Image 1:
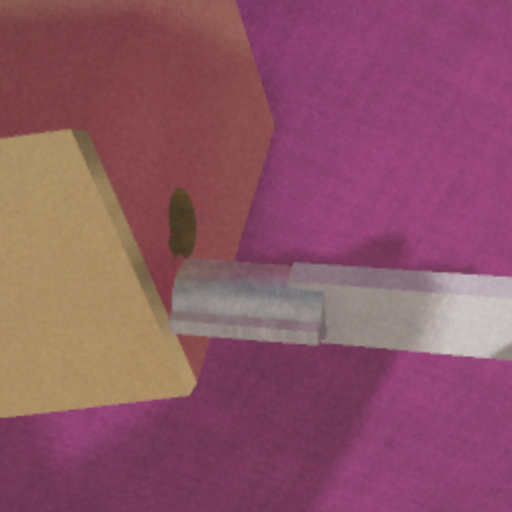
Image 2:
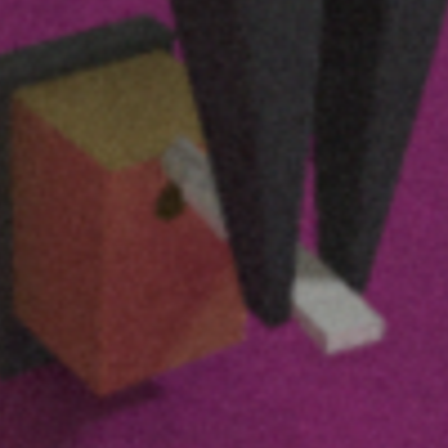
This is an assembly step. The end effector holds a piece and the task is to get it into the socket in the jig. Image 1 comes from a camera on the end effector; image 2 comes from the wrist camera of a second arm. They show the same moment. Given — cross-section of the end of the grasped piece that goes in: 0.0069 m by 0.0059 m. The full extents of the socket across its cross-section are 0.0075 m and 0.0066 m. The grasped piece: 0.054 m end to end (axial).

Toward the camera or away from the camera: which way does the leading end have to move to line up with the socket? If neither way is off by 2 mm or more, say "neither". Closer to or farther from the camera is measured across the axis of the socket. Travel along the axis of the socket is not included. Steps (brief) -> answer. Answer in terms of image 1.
Image 1: leading end at x=183, y=292, socket at x=183, y=222
Image 2: leading end at x=178, y=159, socket at x=171, y=202
Let g be the gap along the axis, d the offset away from image 1's camera, and s the offset downward in image 1
s ≈ 6.2 mm
In image 1 it looks -0.6 mm out along the axis: 0.93 g + 0.36 d - 0.01 s = -0.6
In image 2 it looks -5.9 mm across the axis (down is positive): 0.99 d + 0.14 s = -5.9
Solving: g = 2.1 mm, d = -6.8 mm
So: away
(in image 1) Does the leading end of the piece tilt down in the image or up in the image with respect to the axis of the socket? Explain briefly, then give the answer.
Leading end at x=183, y=292
20 mm back along its center line: x=416, y=311
If it were straight, that would be at x=414, y=263
The difference has a component of 48.5 px down in the image
At about 11.94 px/mm, that's 48.5 / 11.94 = 4.1 mm
Its tail end leans asin(4.1 / 20) = 12° that way, so its leading end points up in the image
So: up
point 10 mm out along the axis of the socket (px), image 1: x=288, y=208
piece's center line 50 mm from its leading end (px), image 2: x=337, y=319
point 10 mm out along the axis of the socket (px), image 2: x=209, y=232
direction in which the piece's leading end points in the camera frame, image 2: [-0.38, -0.58, 0.73]
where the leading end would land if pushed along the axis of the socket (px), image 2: x=170, y=153
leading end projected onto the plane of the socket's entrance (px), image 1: x=159, y=295
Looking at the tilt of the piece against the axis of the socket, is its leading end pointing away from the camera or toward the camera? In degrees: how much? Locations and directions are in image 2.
away, 11 degrees
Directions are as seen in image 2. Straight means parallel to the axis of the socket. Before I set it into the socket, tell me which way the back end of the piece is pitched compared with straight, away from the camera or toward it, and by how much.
Toward the camera by 11°
